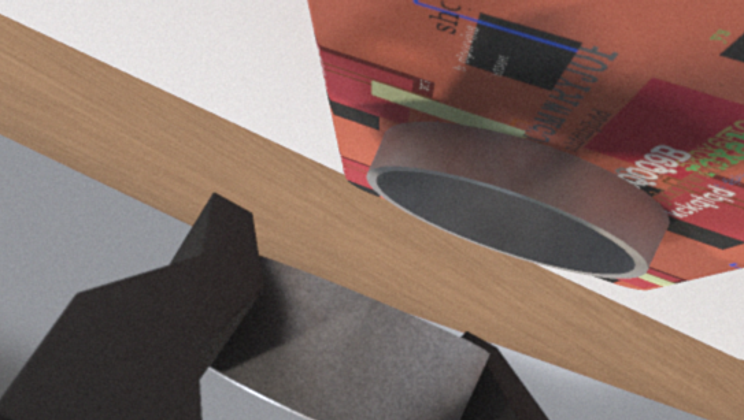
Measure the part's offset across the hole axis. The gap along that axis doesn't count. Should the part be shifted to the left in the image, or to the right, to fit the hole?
It should be shifted to the right.
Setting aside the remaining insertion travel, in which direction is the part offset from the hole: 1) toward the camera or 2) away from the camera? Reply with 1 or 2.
1
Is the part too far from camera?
No
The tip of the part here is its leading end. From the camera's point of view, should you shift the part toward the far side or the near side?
The far side
